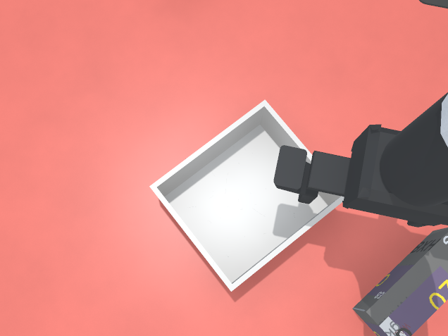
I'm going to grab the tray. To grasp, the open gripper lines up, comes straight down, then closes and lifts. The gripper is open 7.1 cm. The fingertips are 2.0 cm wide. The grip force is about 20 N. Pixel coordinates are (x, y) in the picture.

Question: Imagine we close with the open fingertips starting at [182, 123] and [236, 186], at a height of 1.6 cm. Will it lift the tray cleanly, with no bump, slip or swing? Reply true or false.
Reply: true
